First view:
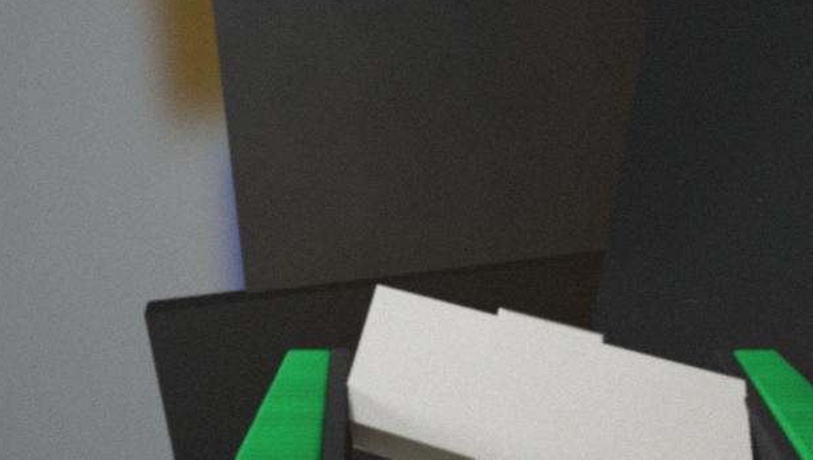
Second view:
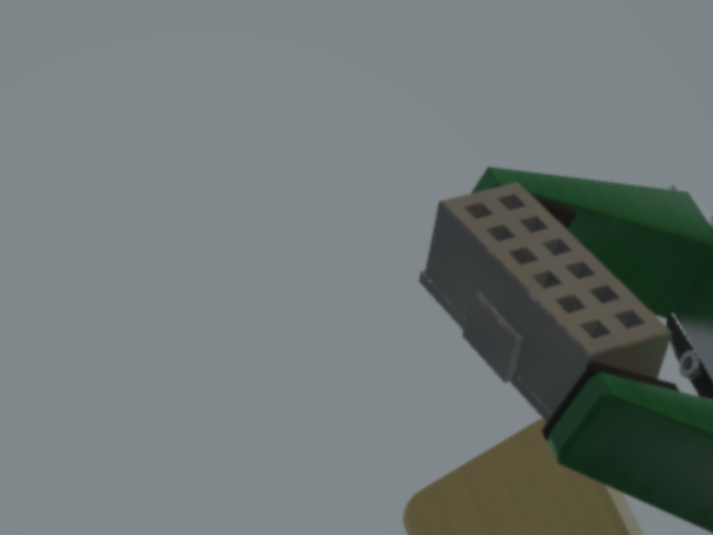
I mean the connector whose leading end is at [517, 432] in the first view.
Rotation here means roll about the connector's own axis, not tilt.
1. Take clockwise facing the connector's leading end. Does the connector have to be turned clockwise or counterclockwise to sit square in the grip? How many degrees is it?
Clockwise, 16 degrees
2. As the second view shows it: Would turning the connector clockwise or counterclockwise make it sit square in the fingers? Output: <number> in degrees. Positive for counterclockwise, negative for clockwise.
-16
